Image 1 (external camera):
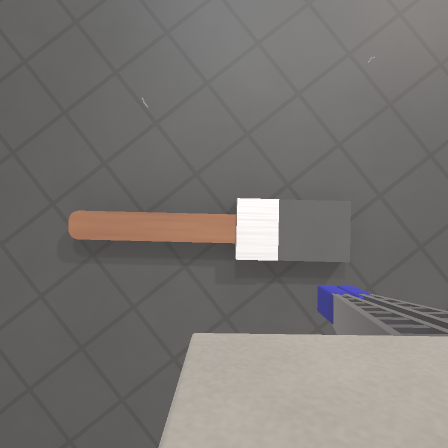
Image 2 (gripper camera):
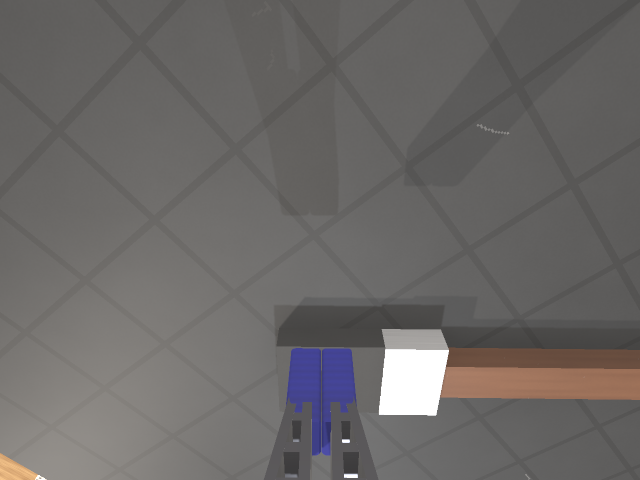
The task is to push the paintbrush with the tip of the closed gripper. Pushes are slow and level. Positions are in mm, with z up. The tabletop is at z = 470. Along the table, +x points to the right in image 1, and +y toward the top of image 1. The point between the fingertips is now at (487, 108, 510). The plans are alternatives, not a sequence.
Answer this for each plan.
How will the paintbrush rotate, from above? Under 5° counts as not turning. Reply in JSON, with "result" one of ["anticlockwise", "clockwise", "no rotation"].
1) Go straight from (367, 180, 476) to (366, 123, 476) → {"result": "anticlockwise"}
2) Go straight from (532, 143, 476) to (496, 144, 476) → {"result": "no rotation"}
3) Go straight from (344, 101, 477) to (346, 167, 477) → {"result": "clockwise"}
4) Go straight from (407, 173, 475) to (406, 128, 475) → {"result": "anticlockwise"}
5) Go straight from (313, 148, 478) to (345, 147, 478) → {"result": "no rotation"}
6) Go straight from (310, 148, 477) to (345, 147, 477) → {"result": "no rotation"}
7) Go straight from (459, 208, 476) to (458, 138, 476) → {"result": "clockwise"}
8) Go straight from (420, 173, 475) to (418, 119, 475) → {"result": "anticlockwise"}
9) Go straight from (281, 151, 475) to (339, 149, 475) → {"result": "no rotation"}
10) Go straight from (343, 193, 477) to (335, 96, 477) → {"result": "anticlockwise"}
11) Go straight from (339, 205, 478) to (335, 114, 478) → {"result": "anticlockwise"}
